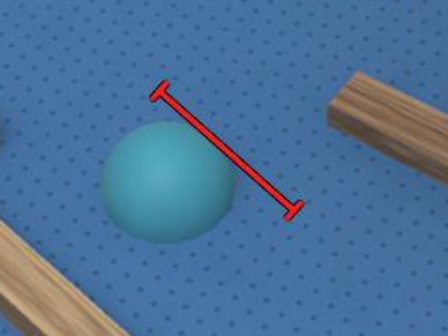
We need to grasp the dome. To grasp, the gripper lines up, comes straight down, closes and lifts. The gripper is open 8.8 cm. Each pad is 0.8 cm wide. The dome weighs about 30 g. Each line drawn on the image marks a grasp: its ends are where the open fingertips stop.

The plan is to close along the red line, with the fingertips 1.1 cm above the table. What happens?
A finger catches its edge, and pushes it aside.
